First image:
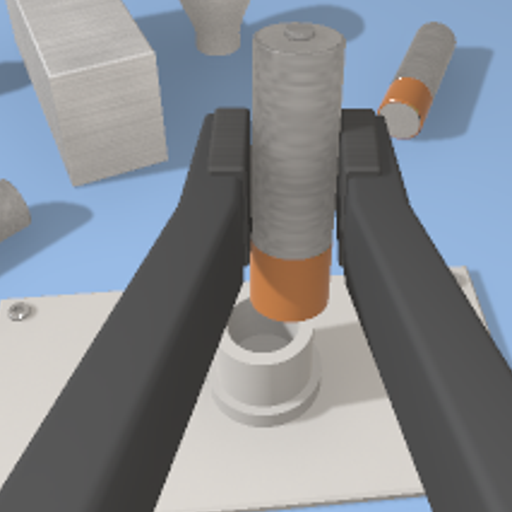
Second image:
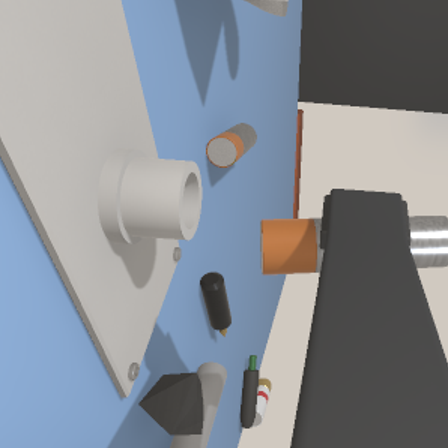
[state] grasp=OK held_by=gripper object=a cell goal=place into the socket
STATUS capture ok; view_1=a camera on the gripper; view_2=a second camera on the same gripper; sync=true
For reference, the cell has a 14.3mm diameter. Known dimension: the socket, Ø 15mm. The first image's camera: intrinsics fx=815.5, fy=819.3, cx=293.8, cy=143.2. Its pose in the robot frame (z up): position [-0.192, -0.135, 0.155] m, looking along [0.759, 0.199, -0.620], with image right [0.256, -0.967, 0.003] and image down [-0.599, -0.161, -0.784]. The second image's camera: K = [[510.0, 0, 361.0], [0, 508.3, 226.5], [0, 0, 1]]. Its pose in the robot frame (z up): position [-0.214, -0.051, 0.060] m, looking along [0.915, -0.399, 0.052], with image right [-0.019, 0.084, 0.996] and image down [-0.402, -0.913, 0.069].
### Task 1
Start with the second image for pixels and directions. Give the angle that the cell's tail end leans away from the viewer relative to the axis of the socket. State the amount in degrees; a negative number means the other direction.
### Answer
+10

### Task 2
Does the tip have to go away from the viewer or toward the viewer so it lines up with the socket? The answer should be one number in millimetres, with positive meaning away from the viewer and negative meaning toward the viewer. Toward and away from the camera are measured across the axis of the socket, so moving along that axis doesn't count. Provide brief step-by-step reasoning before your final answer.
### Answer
The second image: tip at (260, 247), socket at (191, 200)
The first image: tip at (289, 298), socket at (263, 323)
Let g be the gap along the axis, d the offset away from the second image's camera, and s the offset downward in the second image
s ≈ 10.8 mm
In the second image it looks 17.5 mm out along the axis: 0.96 g + 0.27 d - 0.01 s = 17.5
In the first image it looks 4.9 mm across the axis (right is positive): 0.67 d + 0.74 s = 4.9
Solving: g = 19.6 mm, d = -4.6 mm
So: +4.6

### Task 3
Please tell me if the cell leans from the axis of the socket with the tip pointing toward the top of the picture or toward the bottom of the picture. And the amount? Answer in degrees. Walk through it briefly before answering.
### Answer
Tip at (260, 247)
30 mm back along its center line: (374, 243)
If it were straight, that would be at (377, 255)
The difference has a component of 10.8 px toward the top of the picture
At about 3.79 px/mm, that's 10.8 / 3.79 = 2.8 mm
Its tail end leans asin(2.8 / 30) = 5° that way, so its tip points toward the bottom of the picture
So: Down, 5 degrees
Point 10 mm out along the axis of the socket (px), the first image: (262, 290)
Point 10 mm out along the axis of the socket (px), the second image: (229, 203)
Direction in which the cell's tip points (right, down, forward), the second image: [-0.98, 0.03, -0.22]
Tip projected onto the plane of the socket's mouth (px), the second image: (183, 242)
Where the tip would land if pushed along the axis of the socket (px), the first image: (289, 364)
